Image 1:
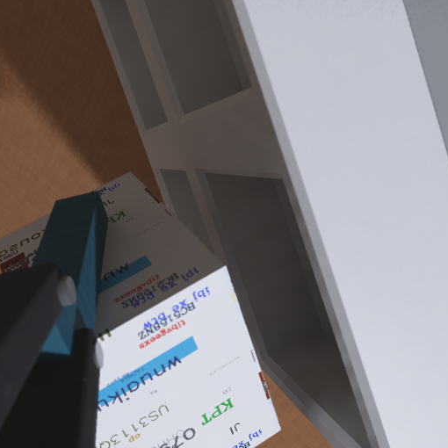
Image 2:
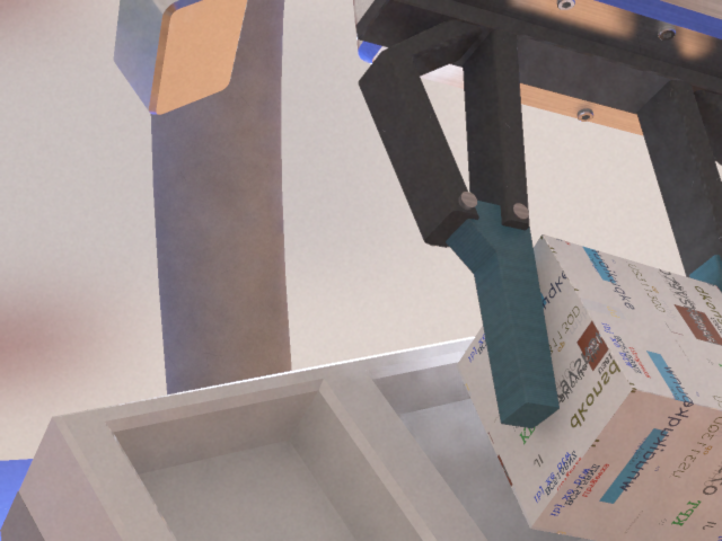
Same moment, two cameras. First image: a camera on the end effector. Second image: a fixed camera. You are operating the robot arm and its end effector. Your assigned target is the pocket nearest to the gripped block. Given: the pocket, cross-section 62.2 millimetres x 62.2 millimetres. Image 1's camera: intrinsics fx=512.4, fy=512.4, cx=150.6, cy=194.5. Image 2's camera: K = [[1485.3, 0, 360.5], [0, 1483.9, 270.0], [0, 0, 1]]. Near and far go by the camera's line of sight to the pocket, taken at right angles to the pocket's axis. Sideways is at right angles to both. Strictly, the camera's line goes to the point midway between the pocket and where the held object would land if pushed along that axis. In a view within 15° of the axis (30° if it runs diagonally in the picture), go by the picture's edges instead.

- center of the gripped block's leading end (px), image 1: [200, 291]
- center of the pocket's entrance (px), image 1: [268, 293]
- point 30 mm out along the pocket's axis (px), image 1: [158, 339]
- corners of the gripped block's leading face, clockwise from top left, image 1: [130, 171], [226, 265], [281, 429], [185, 305]
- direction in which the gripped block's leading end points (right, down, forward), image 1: [0.87, -0.46, 0.18]
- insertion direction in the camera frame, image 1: [0.93, -0.35, 0.12]
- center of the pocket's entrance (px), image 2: [521, 442]
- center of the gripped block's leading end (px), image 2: [583, 462]
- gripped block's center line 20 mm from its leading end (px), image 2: [624, 406]
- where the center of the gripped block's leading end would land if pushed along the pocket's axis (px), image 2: [557, 495]
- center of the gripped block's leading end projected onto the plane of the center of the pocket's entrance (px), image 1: [243, 273]

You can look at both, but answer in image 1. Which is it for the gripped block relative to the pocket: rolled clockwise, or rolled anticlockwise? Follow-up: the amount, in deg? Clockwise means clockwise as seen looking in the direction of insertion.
clockwise, 23°

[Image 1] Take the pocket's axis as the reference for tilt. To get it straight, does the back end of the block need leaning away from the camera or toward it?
Away from the camera

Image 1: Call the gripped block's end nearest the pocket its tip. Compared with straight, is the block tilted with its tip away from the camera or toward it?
It's tilted with its tip away from the camera.

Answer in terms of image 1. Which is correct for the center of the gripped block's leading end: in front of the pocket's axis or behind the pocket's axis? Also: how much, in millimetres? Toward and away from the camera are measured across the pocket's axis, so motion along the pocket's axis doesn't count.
behind, 16.7 mm

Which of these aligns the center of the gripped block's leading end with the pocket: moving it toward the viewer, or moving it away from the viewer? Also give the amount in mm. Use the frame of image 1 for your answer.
toward, 16.7 mm

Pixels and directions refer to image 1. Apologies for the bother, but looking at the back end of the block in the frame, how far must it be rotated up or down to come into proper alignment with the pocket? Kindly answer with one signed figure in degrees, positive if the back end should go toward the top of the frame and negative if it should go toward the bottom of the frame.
+7°

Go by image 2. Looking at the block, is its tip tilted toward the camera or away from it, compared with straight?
toward

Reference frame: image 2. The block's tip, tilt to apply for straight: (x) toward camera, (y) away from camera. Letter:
y
